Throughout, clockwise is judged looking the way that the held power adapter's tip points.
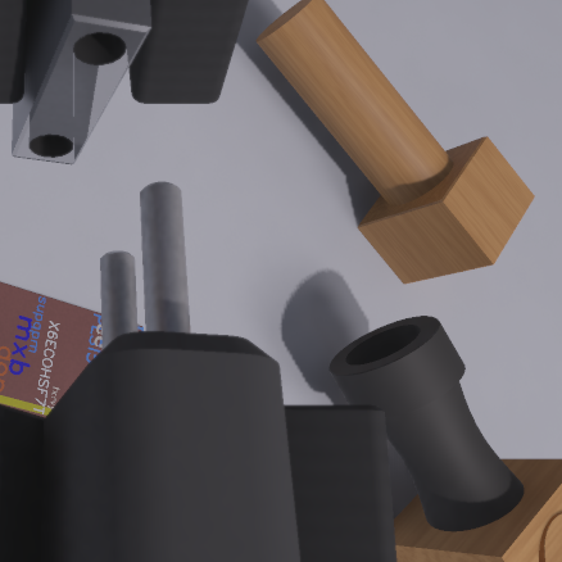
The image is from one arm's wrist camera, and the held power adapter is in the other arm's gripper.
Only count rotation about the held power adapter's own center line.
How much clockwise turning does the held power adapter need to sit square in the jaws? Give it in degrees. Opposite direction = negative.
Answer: -25
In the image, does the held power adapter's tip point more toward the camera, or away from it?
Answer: Away
